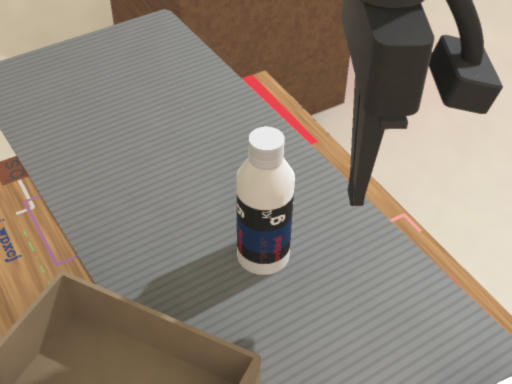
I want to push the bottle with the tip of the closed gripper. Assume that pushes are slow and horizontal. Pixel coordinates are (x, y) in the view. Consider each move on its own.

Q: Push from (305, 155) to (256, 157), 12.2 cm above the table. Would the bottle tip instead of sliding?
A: Yes.

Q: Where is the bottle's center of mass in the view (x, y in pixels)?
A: (264, 208)

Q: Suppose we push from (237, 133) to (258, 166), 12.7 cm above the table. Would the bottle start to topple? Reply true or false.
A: true
